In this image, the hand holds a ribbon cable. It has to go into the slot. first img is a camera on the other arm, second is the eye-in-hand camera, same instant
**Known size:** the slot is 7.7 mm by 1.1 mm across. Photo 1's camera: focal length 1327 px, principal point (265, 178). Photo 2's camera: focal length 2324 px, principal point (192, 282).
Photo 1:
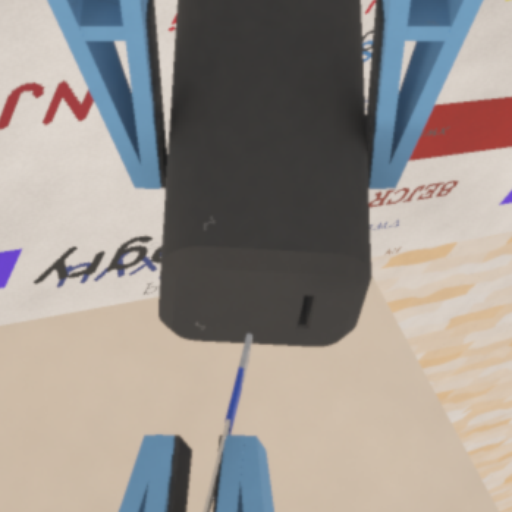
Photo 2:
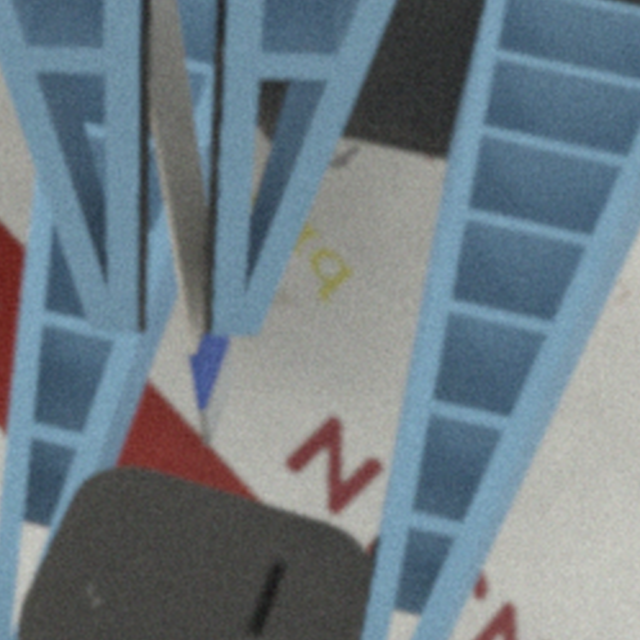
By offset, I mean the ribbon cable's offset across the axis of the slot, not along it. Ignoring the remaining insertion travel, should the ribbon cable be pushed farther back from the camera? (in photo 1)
Yes.

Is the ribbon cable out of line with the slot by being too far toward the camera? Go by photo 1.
Yes

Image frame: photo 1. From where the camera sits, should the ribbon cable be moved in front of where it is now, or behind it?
behind

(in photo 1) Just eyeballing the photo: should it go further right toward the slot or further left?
It should go further right.

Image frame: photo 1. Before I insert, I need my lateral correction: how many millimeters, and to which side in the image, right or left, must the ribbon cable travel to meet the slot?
6.7 mm, right

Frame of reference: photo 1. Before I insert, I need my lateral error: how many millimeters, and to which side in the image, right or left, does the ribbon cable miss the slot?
6.7 mm, left

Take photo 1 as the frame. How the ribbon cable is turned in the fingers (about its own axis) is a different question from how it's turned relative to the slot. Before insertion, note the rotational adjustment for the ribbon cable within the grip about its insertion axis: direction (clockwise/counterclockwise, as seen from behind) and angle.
Counterclockwise, 14.8°

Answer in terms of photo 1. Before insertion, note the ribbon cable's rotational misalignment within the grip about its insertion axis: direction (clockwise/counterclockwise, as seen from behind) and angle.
Clockwise, 14.8°

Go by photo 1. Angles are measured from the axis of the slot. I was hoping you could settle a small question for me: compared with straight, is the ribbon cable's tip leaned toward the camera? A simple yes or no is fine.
Yes

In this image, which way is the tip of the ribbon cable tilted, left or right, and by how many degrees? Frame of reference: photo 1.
Right, 12.2 degrees

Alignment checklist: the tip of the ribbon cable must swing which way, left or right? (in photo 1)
left
